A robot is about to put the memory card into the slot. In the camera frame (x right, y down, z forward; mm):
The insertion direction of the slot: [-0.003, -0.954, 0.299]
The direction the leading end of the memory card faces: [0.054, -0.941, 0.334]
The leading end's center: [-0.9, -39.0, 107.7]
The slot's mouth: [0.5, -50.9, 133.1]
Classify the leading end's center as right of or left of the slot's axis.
left

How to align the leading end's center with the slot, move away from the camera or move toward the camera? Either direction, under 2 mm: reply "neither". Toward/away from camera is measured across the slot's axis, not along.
away

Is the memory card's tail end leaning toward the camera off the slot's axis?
yes

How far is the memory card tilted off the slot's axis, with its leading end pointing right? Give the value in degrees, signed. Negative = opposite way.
+3
